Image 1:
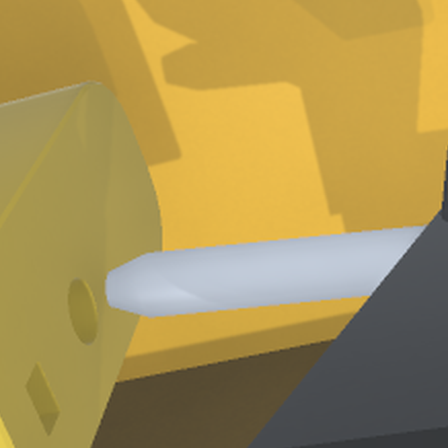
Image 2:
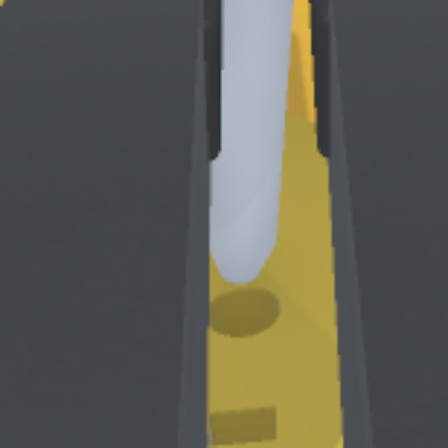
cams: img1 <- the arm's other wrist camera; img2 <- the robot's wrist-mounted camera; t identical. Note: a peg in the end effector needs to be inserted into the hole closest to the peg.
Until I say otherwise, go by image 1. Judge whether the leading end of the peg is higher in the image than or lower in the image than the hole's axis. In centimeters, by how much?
higher, 0.2 cm
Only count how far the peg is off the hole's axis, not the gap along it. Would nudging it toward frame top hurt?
Yes
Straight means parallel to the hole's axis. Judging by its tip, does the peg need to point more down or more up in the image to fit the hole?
down
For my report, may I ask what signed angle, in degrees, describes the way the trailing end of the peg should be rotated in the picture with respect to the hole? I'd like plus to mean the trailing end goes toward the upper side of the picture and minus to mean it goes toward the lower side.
+8°
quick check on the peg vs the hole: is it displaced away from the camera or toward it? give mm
away from the camera, 3 mm
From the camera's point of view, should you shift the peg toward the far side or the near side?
The near side
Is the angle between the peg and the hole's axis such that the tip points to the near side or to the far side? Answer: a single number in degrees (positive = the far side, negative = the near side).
-4
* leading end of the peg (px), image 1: (111, 288)
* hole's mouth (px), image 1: (83, 310)
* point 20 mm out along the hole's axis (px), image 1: (262, 265)
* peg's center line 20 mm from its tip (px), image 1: (294, 270)
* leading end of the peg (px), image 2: (239, 270)
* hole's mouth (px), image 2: (243, 311)
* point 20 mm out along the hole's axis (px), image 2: (218, 142)
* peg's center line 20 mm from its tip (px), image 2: (249, 101)
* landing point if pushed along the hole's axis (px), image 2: (241, 289)
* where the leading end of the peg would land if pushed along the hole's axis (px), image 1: (90, 294)
